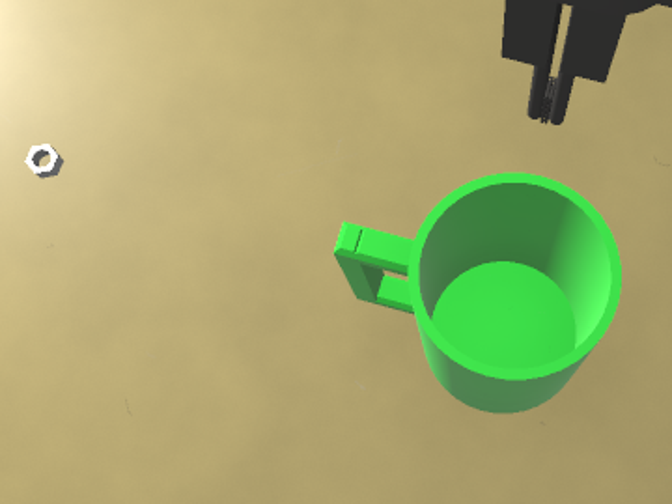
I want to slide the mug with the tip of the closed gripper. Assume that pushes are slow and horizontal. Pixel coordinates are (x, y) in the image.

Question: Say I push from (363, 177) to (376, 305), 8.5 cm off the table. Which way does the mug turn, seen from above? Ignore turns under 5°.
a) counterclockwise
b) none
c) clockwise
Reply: a
